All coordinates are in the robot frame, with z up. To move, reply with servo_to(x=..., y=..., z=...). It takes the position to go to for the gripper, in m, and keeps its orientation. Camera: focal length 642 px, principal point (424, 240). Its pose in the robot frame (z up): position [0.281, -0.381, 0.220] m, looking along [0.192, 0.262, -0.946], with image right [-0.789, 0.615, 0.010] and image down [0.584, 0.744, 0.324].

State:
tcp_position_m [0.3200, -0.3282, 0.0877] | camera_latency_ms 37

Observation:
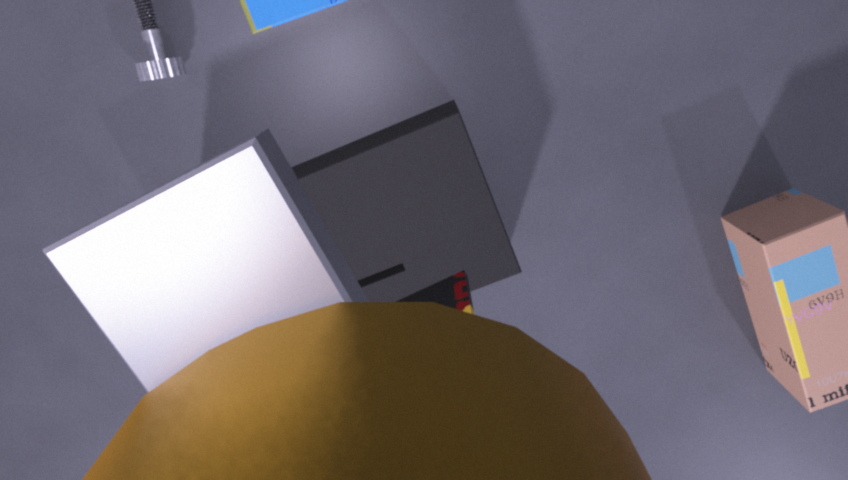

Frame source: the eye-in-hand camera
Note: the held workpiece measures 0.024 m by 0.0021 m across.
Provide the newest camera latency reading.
37 ms
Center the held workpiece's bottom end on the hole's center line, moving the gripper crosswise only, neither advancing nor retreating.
servo_to(x=0.3419, y=-0.3280, z=0.0877)
